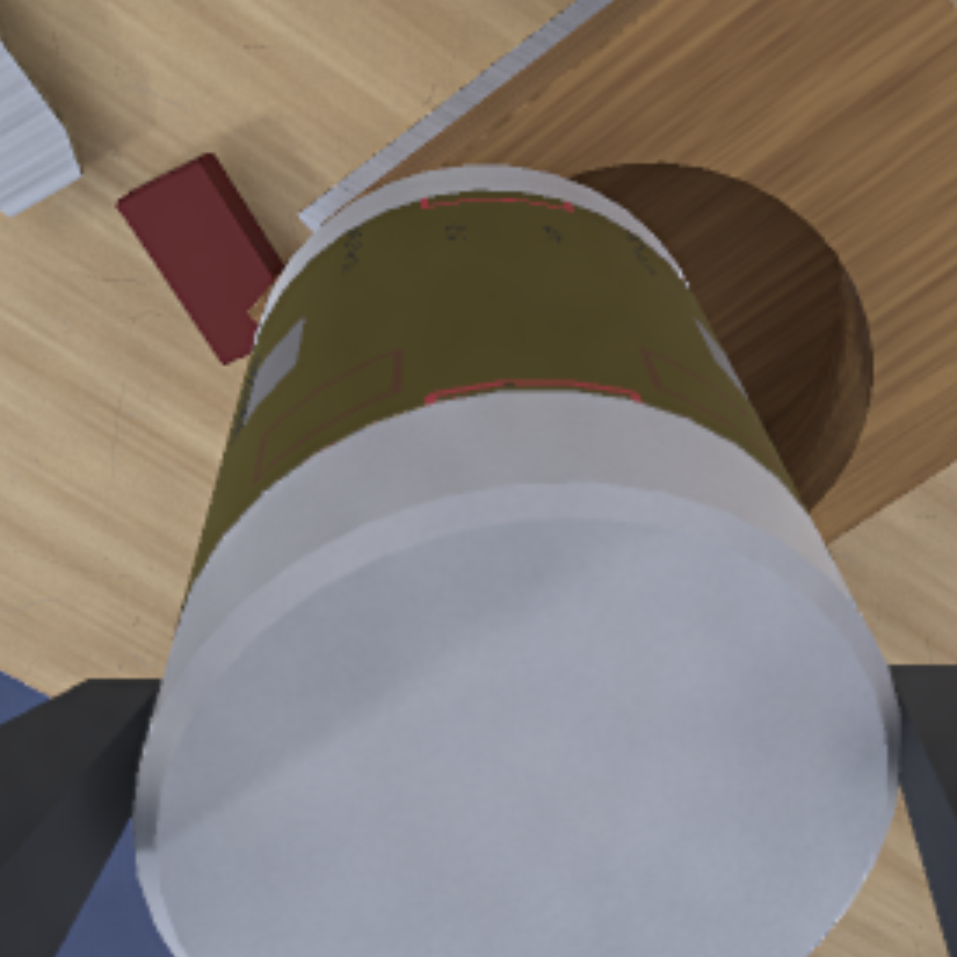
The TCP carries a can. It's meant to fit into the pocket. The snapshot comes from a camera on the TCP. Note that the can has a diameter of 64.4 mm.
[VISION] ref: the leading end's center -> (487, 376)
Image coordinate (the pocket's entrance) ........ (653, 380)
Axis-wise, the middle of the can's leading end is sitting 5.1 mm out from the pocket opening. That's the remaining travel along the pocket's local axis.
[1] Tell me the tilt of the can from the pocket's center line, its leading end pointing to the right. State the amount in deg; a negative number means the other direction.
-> -9
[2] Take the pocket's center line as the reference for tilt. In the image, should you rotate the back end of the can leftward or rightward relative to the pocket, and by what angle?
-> Leftward, 9°
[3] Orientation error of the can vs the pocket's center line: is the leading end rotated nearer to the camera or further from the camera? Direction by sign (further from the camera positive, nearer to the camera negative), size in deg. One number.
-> -1
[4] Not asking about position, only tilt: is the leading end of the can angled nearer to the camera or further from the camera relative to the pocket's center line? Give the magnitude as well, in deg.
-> nearer, 1 deg
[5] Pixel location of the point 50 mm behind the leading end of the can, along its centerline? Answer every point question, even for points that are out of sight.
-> (509, 557)
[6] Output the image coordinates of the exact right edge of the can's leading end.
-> (687, 392)
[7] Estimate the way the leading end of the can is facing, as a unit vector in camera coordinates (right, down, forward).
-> [-0.21, -0.40, 0.89]
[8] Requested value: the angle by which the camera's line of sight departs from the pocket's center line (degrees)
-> 22 deg
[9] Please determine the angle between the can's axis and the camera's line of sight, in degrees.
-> 24 deg
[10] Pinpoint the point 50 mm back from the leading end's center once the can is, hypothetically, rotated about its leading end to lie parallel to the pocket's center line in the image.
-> (436, 545)
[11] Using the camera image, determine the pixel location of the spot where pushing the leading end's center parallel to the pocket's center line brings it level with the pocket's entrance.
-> (491, 364)
